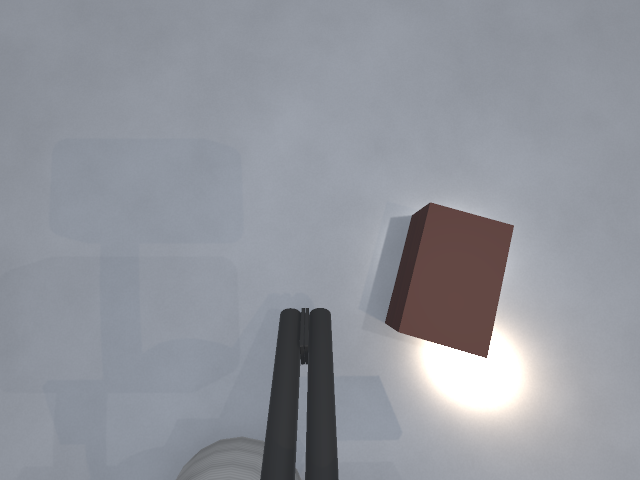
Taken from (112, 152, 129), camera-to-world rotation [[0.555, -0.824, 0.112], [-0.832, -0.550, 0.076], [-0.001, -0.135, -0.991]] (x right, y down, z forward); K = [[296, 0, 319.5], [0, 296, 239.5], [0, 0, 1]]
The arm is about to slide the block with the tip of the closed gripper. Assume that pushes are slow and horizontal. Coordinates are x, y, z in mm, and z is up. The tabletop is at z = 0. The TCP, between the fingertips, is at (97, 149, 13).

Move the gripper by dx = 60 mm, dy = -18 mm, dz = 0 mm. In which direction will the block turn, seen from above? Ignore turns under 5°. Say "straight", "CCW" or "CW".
CW

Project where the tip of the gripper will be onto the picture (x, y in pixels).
(426, 215)

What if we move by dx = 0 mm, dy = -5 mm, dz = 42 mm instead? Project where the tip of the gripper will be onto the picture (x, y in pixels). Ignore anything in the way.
(313, 350)

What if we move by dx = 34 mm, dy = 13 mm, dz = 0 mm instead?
(326, 224)

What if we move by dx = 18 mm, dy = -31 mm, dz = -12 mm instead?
(392, 319)

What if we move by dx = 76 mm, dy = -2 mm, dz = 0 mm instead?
(414, 161)

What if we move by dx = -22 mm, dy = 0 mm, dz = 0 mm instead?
(272, 368)
